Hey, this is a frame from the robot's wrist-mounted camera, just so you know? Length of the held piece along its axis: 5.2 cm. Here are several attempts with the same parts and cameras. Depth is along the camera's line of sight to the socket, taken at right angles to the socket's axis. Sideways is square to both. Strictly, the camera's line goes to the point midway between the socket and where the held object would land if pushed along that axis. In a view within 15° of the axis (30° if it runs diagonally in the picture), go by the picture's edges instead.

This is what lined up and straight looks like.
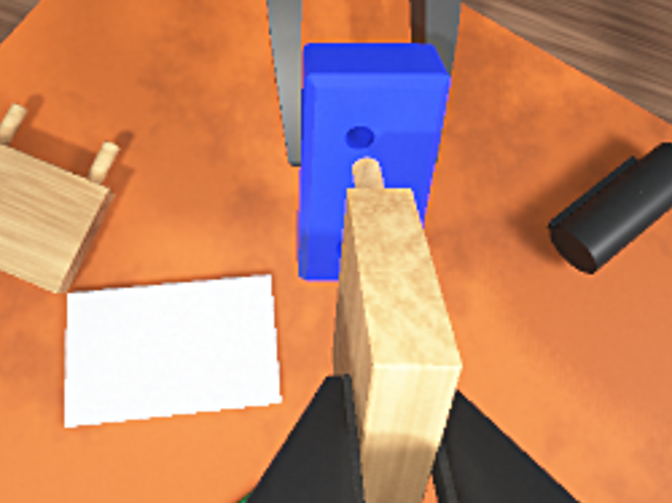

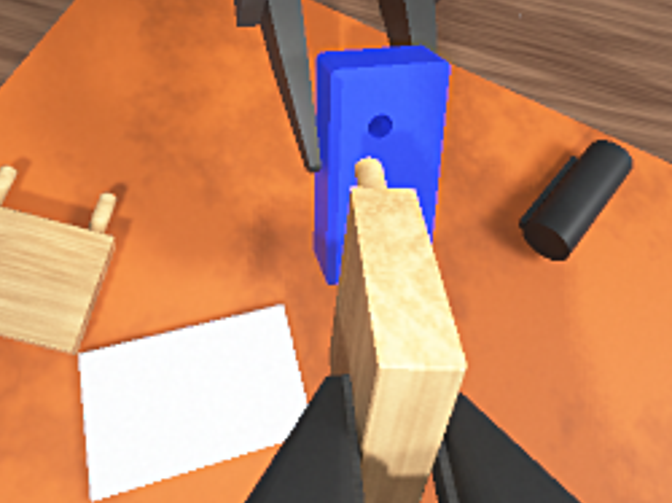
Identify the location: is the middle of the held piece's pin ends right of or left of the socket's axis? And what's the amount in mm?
9.4 mm left
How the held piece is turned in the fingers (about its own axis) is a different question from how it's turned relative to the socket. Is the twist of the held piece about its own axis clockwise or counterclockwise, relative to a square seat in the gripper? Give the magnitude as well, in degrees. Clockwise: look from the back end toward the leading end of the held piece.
2° clockwise
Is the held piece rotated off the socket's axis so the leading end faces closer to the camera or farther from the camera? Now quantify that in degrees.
4° closer
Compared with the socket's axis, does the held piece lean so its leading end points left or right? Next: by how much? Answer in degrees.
15° right

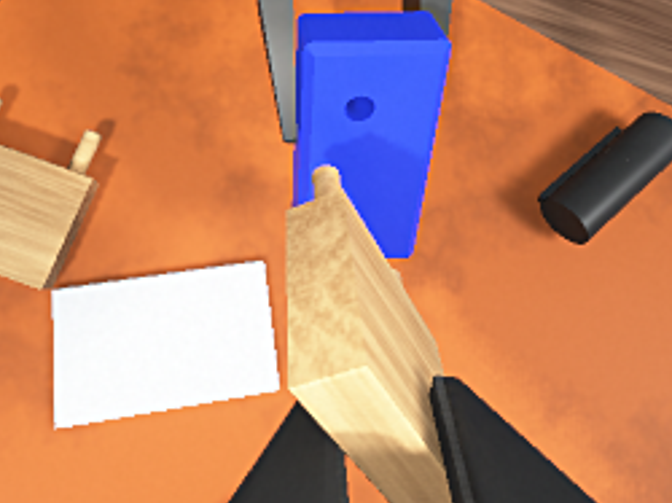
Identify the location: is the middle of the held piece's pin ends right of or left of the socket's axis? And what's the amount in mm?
2.1 mm left
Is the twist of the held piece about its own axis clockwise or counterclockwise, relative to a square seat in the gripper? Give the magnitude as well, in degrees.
28° counterclockwise
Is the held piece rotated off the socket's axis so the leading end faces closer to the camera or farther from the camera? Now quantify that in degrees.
1° farther
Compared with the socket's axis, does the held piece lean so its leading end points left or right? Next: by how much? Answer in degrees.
3° right

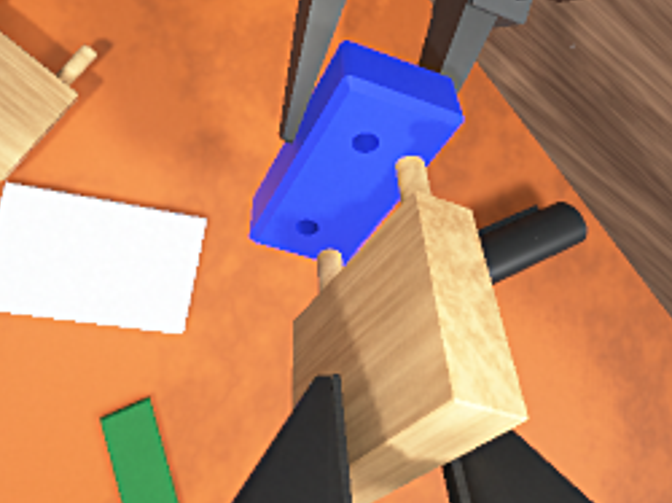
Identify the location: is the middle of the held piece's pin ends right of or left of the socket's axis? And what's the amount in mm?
7.5 mm right
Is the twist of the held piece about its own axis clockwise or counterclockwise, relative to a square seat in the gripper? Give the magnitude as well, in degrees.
24° clockwise
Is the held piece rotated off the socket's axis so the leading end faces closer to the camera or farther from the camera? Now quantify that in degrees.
1° closer
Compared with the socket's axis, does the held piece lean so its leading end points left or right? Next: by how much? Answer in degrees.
0°

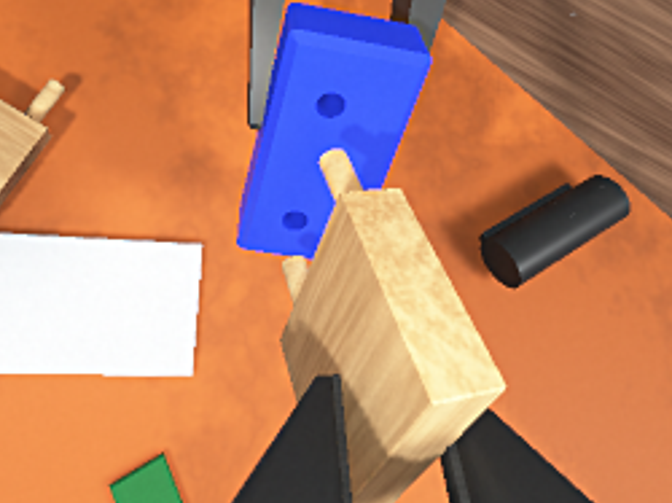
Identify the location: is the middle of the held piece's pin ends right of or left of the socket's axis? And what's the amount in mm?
1.0 mm left
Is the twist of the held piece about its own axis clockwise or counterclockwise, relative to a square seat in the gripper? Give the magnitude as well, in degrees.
12° clockwise
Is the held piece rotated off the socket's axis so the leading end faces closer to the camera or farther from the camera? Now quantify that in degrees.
11° closer
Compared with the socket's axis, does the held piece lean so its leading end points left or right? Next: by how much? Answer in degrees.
14° left

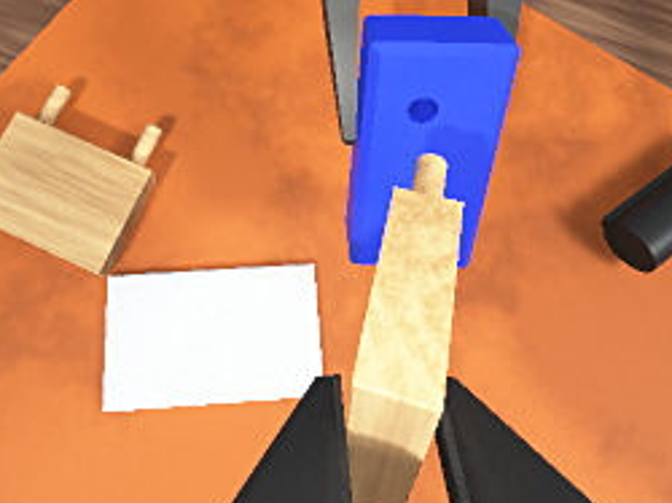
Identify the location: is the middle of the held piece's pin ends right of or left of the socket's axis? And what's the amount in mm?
0.8 mm left
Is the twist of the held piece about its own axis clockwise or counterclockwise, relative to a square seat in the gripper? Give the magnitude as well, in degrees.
2° counterclockwise
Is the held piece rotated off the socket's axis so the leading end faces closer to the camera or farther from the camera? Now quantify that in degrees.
5° closer
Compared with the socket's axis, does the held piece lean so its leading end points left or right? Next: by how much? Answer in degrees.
18° right

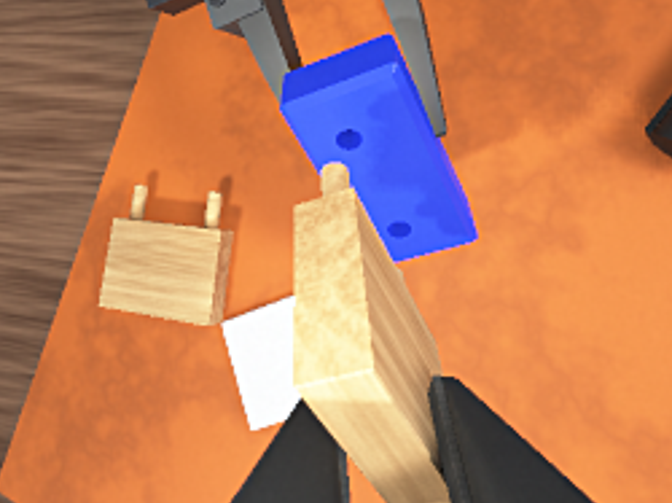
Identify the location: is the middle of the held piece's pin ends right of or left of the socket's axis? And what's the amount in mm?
3.6 mm left
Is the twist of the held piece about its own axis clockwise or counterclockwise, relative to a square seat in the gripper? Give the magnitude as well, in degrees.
26° counterclockwise
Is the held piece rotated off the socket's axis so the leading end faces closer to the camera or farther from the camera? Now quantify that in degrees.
1° farther
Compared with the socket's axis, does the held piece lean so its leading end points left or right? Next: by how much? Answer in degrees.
2° left

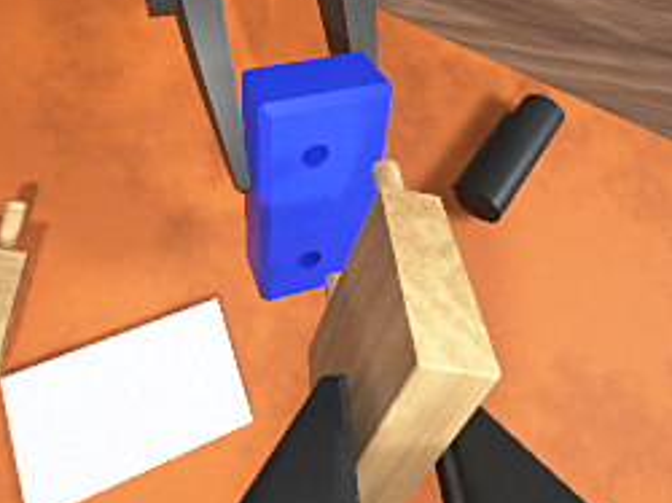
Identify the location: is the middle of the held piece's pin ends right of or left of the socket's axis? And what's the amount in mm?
8.3 mm right
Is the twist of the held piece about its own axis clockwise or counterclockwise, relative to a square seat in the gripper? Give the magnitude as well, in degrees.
13° clockwise
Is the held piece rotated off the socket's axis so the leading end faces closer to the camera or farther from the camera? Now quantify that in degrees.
9° farther
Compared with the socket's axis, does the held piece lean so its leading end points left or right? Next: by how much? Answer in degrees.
16° right
